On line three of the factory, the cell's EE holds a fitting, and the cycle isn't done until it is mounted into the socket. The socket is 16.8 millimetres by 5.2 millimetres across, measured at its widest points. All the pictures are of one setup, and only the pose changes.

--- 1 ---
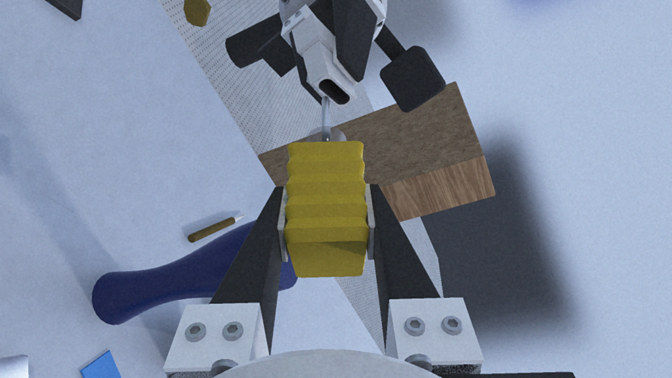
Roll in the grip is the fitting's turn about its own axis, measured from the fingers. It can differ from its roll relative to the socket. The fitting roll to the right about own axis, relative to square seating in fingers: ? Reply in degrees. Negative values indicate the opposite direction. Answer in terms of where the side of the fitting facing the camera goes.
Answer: 0
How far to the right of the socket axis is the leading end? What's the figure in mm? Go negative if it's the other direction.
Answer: -5
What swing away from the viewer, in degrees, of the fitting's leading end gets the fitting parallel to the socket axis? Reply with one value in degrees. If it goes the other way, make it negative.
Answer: 2
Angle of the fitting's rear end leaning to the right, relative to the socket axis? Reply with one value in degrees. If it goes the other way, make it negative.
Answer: -11
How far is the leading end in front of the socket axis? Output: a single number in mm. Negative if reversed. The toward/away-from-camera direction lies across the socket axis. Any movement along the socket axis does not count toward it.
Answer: -4
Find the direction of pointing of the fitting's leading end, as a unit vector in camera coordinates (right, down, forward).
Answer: [-0.02, -0.87, 0.50]

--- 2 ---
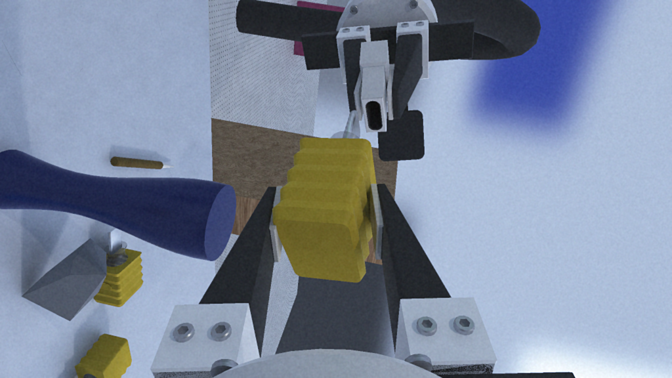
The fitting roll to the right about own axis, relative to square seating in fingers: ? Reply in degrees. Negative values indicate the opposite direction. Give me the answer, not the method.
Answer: -8
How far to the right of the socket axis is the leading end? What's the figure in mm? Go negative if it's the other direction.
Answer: -8
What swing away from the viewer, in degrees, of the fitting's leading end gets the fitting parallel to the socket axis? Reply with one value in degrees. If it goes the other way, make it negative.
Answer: -6
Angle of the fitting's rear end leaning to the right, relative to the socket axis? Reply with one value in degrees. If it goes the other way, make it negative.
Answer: -7
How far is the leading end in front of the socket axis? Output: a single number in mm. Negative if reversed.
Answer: -1
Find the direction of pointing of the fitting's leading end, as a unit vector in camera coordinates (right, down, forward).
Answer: [0.21, -0.74, 0.64]

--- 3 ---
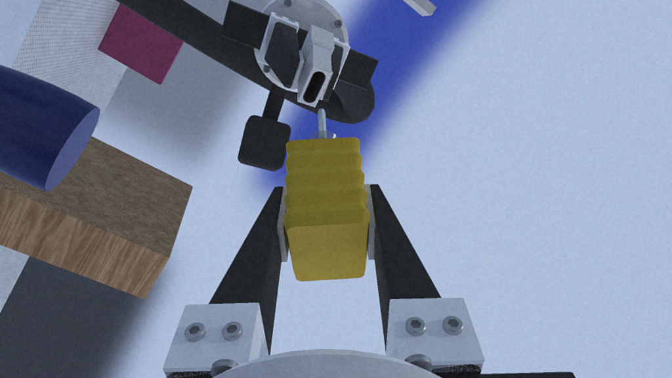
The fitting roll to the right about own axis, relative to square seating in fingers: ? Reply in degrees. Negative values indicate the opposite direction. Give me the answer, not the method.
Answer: 0
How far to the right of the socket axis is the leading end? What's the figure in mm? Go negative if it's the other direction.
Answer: 3
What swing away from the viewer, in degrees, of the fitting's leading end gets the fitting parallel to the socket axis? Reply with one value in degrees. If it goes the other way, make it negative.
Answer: 3
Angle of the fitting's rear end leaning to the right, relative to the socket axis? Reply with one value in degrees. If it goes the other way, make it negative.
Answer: 1
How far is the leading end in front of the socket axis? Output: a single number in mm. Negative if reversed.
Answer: -3
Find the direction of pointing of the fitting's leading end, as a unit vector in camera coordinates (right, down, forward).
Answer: [-0.06, -0.76, 0.65]

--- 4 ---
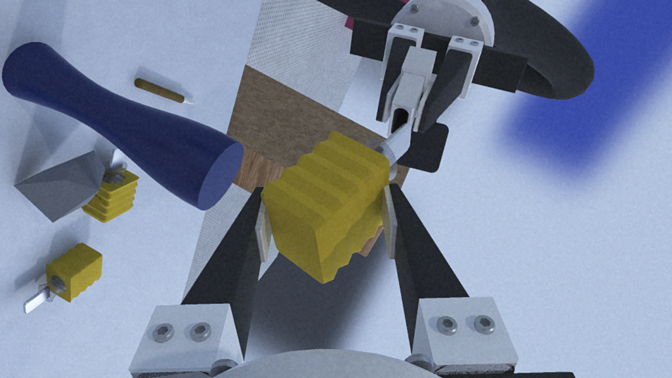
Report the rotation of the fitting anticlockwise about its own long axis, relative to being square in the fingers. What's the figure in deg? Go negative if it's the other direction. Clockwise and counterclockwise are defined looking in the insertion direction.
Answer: 4
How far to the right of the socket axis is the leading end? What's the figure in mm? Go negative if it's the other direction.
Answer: 5
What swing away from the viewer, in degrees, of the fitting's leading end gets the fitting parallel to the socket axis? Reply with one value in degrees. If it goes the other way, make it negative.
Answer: -2
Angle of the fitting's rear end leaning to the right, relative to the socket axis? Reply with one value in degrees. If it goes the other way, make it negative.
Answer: -21
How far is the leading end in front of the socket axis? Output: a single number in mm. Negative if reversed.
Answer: 1
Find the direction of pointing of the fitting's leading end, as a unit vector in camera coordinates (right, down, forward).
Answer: [0.65, -0.59, 0.48]

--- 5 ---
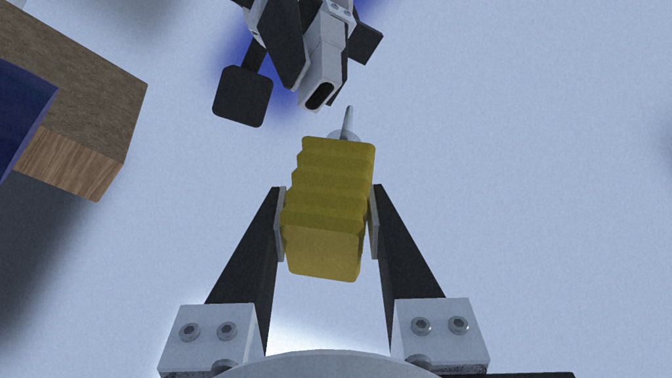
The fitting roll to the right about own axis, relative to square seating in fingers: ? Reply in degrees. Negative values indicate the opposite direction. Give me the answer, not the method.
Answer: 1
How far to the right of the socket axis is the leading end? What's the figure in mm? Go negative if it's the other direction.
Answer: 13
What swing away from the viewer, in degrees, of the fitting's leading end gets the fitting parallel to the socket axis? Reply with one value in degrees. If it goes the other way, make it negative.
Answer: -8
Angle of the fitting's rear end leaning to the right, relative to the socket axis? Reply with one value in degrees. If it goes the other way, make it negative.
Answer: -11
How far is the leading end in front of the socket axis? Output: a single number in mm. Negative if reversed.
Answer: -11
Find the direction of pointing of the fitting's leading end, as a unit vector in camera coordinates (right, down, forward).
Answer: [0.16, -0.78, 0.60]
